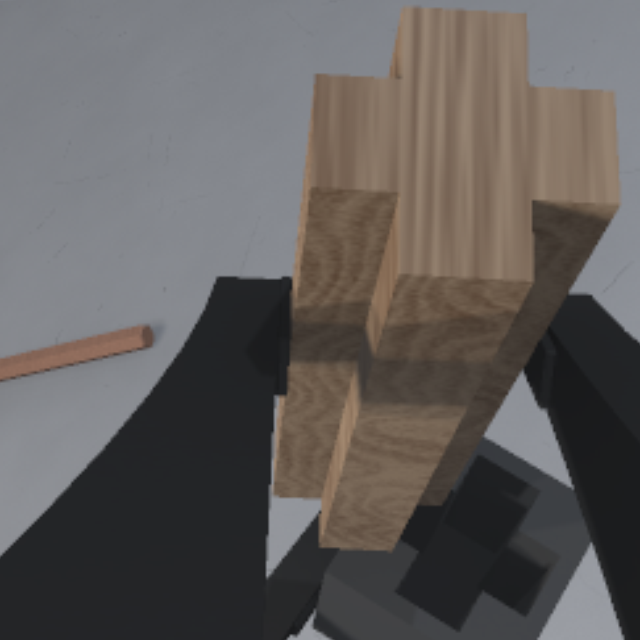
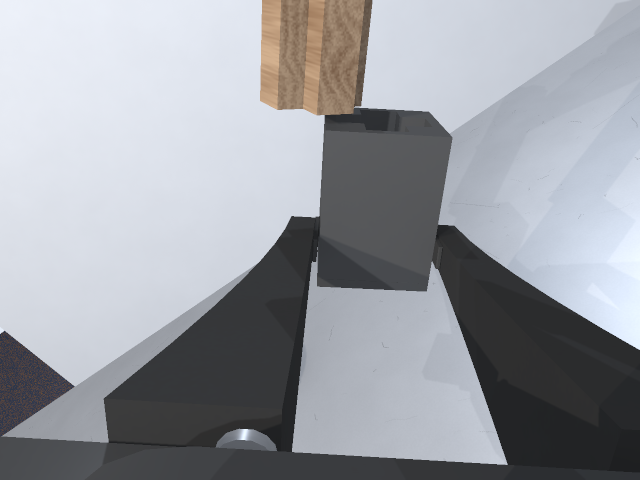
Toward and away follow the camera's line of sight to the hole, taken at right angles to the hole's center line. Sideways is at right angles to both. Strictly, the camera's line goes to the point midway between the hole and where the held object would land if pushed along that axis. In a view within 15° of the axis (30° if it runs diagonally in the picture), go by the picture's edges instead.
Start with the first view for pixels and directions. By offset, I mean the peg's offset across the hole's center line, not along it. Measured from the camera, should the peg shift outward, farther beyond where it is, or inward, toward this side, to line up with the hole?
Inward
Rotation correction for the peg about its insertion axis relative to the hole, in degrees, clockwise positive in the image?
+29.8
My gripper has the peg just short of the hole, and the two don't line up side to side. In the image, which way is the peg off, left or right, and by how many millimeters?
Left, 17 mm
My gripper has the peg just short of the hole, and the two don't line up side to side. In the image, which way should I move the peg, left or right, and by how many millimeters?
Right, 17 mm
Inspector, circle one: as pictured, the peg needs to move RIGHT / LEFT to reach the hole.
Right
